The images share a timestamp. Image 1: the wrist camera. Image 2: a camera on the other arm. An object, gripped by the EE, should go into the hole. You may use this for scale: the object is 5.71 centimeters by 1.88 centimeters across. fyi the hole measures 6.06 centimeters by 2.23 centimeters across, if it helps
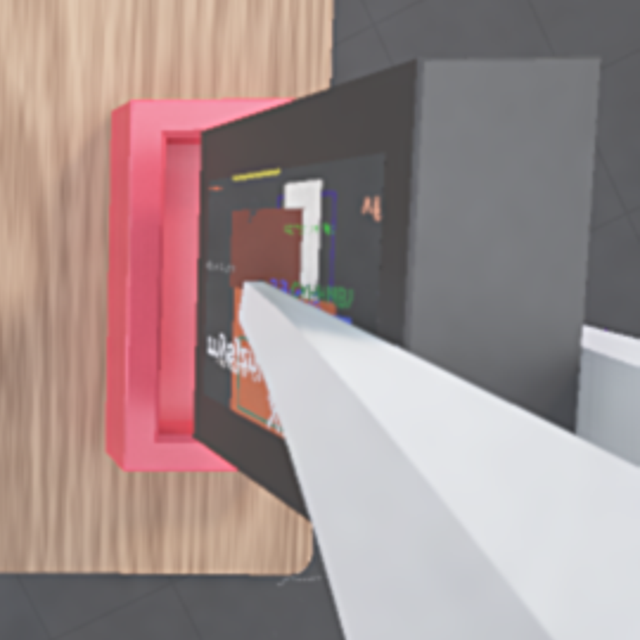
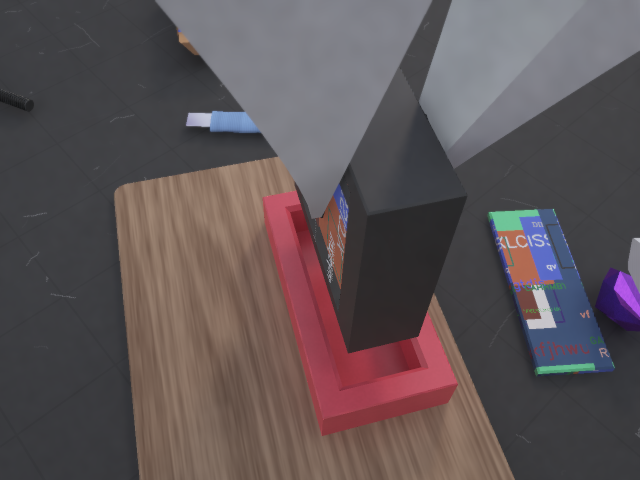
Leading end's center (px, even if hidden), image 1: (247, 286)
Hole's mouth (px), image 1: (221, 289)
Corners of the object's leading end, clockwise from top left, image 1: (202, 133), (302, 132), (290, 435), (193, 435)
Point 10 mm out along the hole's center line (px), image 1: (243, 293)
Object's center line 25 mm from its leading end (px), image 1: (323, 298)
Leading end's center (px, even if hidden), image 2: (351, 255)
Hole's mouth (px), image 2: (350, 280)
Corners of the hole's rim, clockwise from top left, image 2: (289, 209), (356, 196), (422, 365), (342, 384)
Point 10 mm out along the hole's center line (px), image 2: (352, 262)
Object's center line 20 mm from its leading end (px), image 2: (356, 211)
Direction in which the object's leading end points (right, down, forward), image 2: [-0.02, 0.58, 0.82]
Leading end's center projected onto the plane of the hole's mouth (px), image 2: (348, 276)
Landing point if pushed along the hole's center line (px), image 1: (220, 281)

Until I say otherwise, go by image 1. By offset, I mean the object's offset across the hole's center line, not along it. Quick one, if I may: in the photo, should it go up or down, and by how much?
Down, 1.4 mm

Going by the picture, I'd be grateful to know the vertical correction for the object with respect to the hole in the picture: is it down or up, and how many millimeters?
Down, 1.4 mm

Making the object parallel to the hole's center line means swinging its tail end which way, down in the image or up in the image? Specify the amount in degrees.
0 deg

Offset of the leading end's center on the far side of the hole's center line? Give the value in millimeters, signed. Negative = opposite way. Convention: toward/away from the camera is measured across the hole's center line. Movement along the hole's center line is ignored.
-0.4

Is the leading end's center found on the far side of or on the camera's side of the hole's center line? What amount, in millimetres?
0.4 mm to the camera's side

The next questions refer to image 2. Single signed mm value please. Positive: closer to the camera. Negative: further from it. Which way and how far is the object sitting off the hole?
-1.3
